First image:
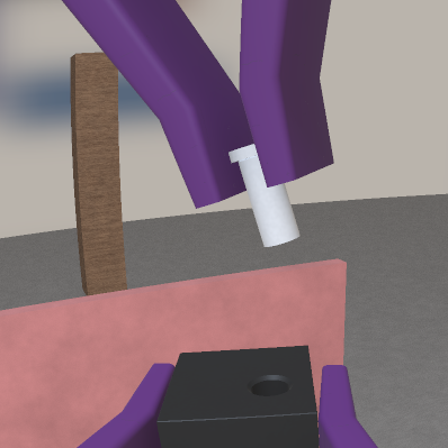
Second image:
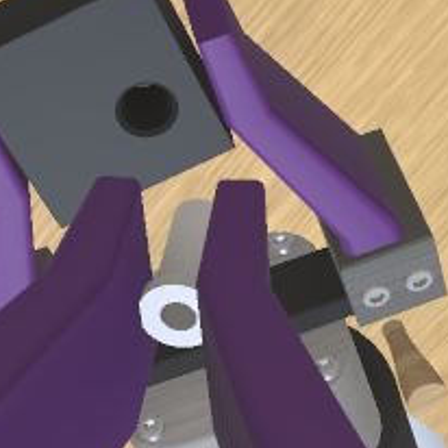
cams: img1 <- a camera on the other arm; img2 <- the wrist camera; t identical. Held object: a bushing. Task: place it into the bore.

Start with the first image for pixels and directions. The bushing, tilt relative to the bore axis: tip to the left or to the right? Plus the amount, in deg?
14 degrees right

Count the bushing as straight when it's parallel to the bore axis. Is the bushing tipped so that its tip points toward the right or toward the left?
Its tip points toward the right.
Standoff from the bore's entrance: 29.8 mm

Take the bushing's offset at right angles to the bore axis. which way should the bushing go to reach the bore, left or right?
left

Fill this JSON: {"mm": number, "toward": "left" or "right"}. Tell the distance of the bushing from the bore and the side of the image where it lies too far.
{"mm": 4.2, "toward": "right"}
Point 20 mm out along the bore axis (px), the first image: (262, 290)
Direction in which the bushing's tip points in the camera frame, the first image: [0.27, 0.92, 0.28]
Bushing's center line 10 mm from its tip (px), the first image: (266, 188)
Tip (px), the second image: (200, 221)
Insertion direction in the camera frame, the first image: [0.02, 0.94, 0.35]
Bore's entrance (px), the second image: (147, 110)
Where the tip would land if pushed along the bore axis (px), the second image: (177, 104)
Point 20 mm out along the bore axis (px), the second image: (158, 184)

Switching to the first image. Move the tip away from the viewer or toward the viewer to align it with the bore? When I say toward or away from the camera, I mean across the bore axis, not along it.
Away

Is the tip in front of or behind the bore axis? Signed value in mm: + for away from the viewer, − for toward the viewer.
-1.5
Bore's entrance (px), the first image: (269, 385)
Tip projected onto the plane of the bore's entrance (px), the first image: (291, 386)
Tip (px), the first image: (282, 240)
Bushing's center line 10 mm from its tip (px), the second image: (188, 270)
